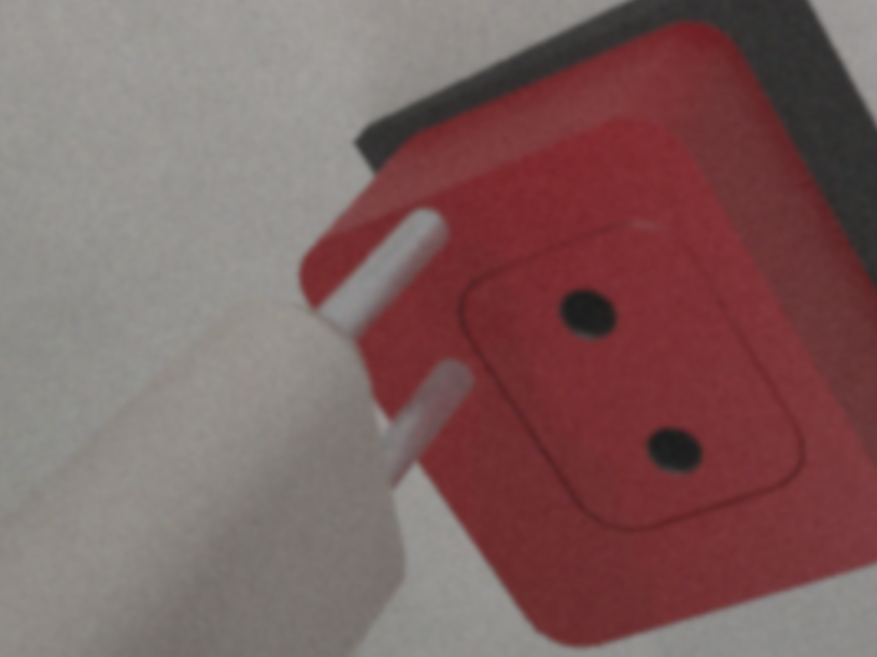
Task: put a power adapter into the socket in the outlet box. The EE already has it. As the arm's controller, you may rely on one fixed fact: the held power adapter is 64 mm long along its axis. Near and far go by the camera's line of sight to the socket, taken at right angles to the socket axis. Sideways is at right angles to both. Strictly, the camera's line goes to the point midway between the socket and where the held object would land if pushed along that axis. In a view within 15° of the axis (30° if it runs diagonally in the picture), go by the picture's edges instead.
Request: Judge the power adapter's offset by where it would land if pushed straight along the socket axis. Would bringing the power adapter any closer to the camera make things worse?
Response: Yes

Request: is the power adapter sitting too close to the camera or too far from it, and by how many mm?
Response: too close to the camera, 2 mm

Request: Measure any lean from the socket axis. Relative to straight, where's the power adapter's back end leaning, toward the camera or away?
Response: It's leaning away from the camera.

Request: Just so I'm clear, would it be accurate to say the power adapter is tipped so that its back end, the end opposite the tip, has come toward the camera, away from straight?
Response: No

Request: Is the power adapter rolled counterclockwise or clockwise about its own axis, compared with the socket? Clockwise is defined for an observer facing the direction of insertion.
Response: clockwise

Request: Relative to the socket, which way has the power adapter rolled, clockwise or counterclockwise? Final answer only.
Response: clockwise

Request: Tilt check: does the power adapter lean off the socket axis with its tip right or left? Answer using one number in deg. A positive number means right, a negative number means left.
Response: +5

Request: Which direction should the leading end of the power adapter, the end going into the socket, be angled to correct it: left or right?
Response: left
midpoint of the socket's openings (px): (632, 383)
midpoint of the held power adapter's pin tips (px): (445, 300)
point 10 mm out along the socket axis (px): (601, 451)
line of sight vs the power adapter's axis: 52°
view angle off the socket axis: 43°
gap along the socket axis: 5 mm
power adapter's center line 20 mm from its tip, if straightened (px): (347, 439)
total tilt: 9°
